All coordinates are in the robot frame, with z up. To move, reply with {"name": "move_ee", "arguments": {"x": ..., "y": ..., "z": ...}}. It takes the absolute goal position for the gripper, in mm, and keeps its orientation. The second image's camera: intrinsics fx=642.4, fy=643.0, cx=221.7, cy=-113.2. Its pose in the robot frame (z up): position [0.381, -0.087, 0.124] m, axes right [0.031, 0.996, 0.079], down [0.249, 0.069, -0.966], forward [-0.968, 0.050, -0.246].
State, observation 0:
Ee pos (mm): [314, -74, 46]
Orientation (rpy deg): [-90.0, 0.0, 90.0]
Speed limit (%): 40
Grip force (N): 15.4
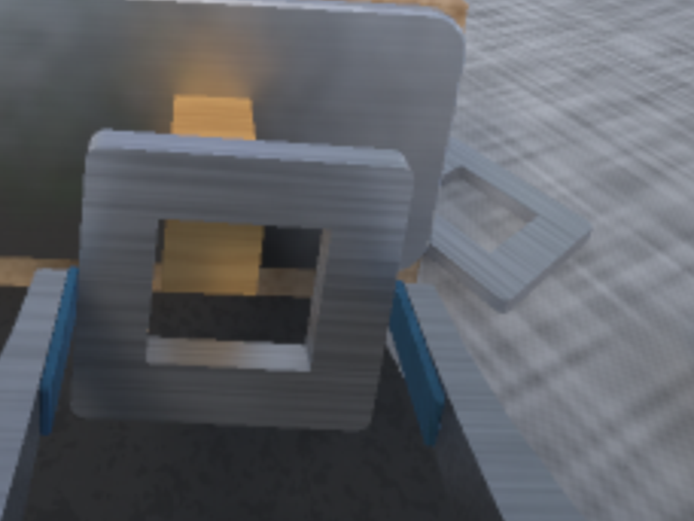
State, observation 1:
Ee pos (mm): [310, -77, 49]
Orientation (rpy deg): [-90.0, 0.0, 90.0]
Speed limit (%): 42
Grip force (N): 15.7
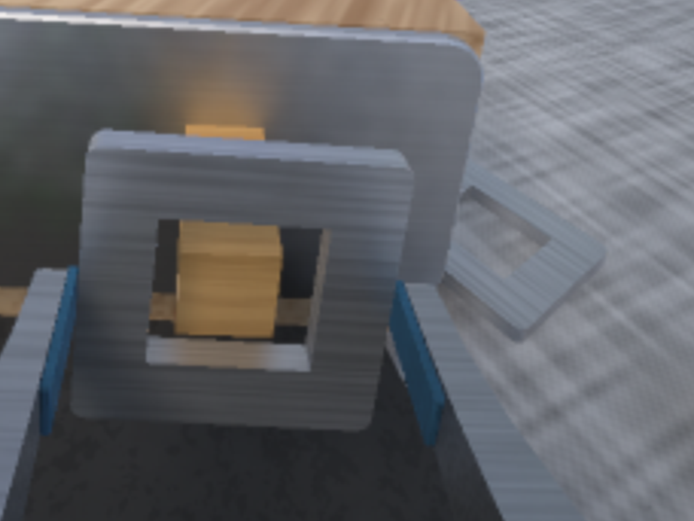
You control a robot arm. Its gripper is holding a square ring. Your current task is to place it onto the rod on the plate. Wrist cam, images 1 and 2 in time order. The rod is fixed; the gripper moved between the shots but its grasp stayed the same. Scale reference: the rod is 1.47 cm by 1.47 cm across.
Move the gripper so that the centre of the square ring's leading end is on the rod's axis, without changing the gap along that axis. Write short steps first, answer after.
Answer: Now at [310, -77, 49]
Move by [0, 0, -6]
x: 310 + 0 = 310
y: -77 + 0 = -77
z: 49 - 6 = 43
So: {"name": "move_ee", "arguments": {"x": 310, "y": -77, "z": 43}}
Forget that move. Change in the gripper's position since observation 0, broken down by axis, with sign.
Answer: [-4, -3, 3]
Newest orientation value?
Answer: [-90.0, 0.0, 90.0]
